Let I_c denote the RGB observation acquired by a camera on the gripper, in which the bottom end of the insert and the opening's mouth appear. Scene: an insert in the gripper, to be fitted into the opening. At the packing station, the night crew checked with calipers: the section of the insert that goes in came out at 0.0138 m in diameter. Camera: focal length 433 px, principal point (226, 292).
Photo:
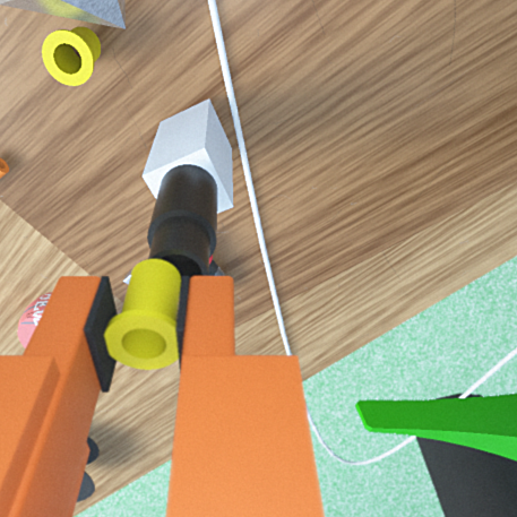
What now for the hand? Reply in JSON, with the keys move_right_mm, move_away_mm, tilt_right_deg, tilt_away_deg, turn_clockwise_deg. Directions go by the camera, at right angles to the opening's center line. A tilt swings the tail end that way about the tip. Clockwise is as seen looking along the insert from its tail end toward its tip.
{"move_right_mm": 5.7, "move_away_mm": -0.5, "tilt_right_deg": -1, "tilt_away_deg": 0, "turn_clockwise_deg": 0}
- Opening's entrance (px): (177, 274)
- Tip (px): (155, 279)
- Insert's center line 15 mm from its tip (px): (149, 316)
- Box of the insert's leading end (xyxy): [131, 259, 180, 297]
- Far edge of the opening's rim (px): (173, 293)
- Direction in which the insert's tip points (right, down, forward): [-0.01, -0.65, 0.76]
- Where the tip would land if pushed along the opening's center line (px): (157, 272)
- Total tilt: 1 deg
